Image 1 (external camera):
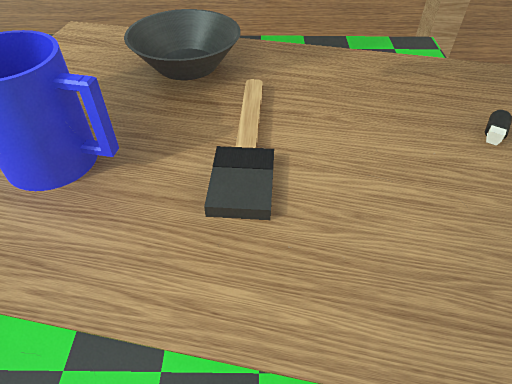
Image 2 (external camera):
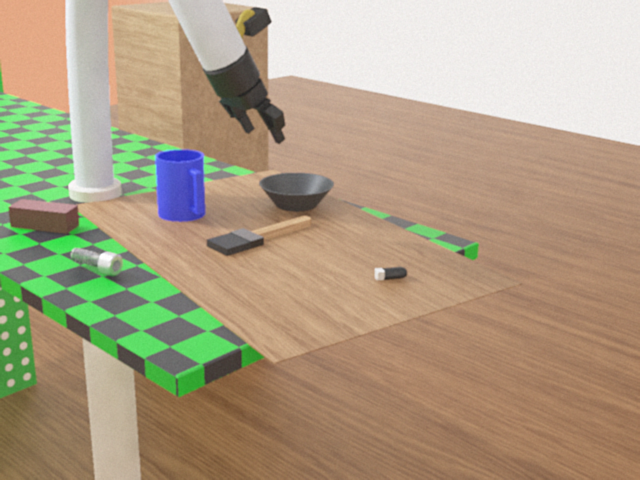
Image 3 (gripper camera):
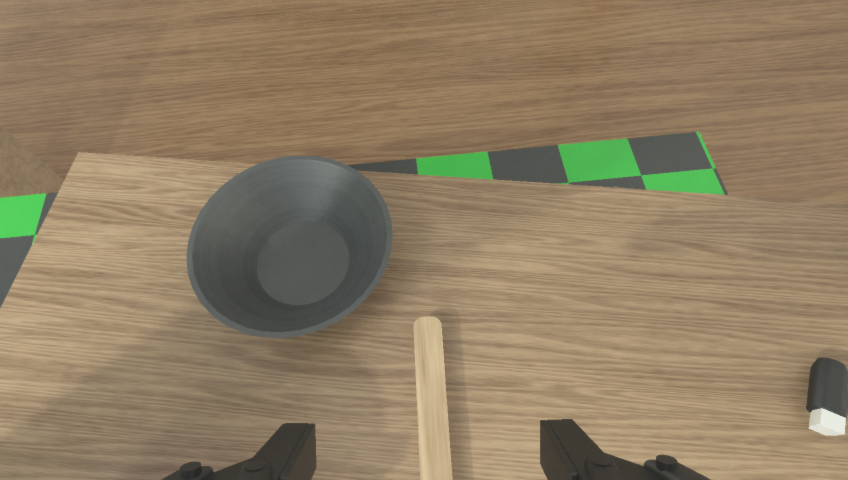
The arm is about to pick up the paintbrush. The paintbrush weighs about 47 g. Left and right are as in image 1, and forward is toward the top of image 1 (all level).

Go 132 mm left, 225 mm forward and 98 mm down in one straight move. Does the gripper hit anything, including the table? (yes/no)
no
